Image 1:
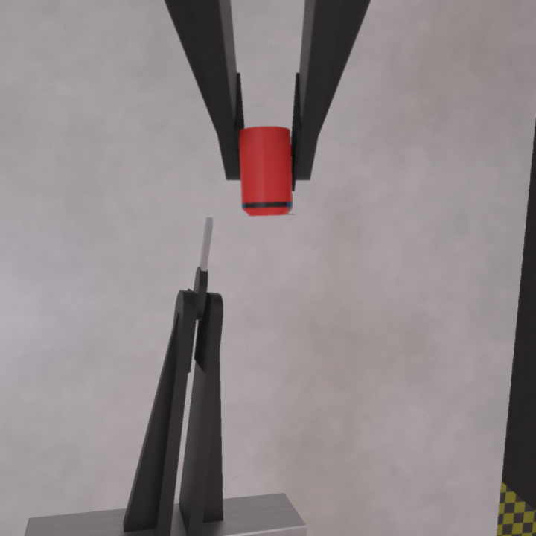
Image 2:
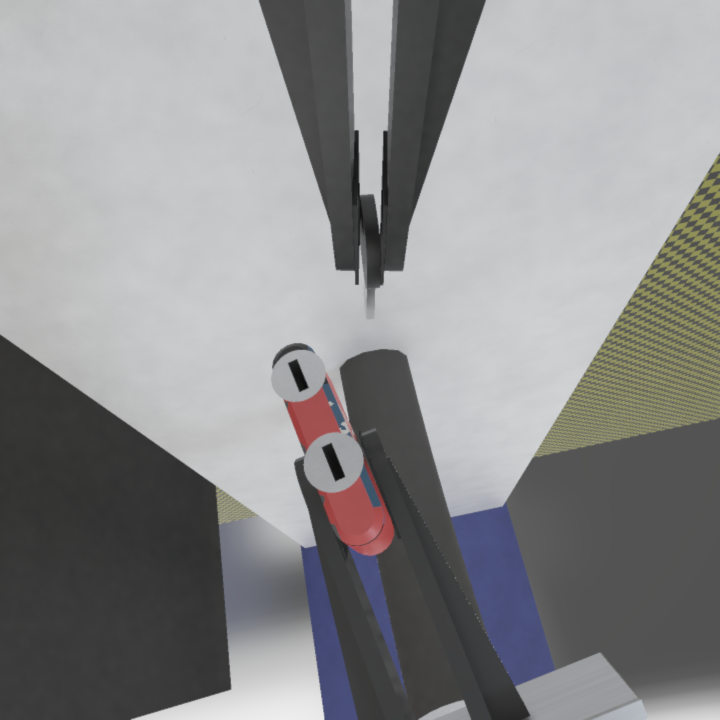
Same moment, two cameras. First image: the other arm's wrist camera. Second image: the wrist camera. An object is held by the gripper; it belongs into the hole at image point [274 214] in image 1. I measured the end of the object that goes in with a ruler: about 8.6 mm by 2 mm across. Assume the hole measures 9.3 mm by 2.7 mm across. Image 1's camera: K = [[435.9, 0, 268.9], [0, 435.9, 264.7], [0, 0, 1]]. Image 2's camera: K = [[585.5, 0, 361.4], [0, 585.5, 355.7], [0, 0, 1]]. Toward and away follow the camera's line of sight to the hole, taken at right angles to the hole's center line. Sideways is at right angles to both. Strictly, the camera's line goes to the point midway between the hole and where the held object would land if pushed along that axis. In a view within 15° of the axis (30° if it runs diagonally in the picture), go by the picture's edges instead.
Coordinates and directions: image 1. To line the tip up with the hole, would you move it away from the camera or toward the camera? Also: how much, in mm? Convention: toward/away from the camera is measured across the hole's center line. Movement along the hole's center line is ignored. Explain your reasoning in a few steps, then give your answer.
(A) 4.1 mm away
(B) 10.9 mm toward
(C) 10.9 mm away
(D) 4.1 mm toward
Image 1: tip at [209, 217], hole at [274, 214]
Image 2: tip at [368, 311], hole at [298, 375]
Let g be the gap along the axis, d the offset away from image 1's camera, and s the offset to the right in image 1
s ≈ -22.5 mm
In image 1 it looks 0.3 mm out along the axis: 1.0 g - 0.01 d = 0.3
In image 2 it looks 3.3 mm out along the axis: 0.48 g + 0.84 d + 0.27 s = 3.3
Solving: g = 0.4 mm, d = 10.9 mm
Answer: B
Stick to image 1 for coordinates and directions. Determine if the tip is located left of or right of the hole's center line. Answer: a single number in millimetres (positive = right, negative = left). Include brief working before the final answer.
Tip at [209, 217], hole at [274, 214]
Gap along the axis ≈ 0.4 mm
Pushed straight in, it lands at [209, 216]
Its miss has a component of 64.7 px left
Scale that way ≈ 2.87 px/mm
Offset = 64.7 / 2.87 = 22.5 mm
Answer: -22.5
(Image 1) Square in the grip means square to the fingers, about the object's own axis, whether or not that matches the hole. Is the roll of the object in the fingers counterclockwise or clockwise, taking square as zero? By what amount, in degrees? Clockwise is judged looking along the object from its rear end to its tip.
Counterclockwise, 7 degrees
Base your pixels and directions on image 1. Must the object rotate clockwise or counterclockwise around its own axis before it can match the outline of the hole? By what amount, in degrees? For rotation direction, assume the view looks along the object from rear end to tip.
Counterclockwise, 17 degrees
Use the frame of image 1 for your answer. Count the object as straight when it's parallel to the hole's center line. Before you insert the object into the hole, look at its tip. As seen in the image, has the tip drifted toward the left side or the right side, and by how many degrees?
The right side, 11 degrees
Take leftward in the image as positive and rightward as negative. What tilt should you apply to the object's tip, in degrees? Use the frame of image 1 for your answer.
11°
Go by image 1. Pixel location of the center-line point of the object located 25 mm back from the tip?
[200, 285]
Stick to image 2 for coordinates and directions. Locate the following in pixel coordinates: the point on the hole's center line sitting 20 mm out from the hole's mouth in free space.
[274, 340]
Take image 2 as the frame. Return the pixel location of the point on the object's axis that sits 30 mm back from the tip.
[369, 236]
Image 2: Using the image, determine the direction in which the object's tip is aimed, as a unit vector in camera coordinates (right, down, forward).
[0.00, 0.49, 0.87]
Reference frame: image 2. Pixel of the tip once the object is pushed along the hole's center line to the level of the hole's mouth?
[369, 312]
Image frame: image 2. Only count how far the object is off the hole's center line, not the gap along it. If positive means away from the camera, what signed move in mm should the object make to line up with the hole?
-7.6 mm
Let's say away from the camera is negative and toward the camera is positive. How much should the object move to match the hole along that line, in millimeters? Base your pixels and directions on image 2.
+7.6 mm
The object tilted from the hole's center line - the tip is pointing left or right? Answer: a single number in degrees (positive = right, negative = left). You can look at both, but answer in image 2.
-11
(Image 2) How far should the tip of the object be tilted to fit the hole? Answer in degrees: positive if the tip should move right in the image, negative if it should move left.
+11°
